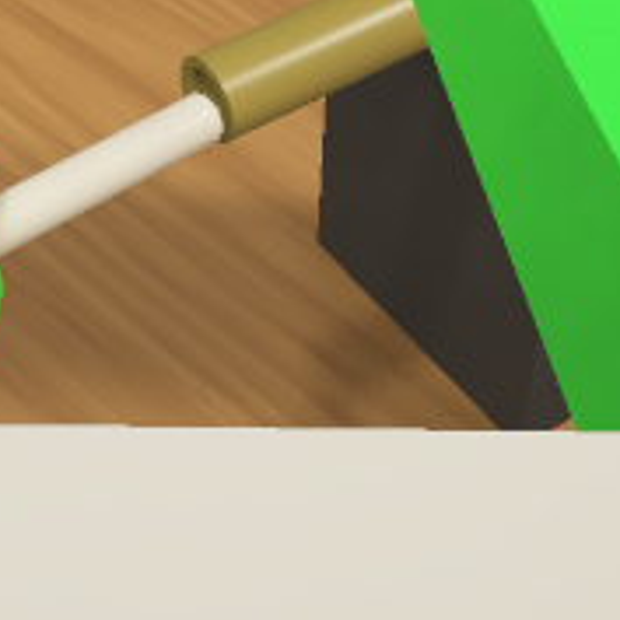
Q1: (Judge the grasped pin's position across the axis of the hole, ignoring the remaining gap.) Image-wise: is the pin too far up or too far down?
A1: Too far down
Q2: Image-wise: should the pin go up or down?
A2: Up
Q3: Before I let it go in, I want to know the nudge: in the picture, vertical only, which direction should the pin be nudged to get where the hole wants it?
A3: Up
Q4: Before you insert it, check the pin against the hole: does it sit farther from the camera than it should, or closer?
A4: Closer
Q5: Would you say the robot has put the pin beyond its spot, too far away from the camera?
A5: No
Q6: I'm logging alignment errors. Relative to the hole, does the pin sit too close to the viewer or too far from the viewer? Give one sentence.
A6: It sits too close to the viewer.
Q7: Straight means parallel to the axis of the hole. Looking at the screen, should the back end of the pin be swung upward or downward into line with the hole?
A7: upward
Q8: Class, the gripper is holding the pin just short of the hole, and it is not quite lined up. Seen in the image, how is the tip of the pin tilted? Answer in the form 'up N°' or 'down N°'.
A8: up 3°
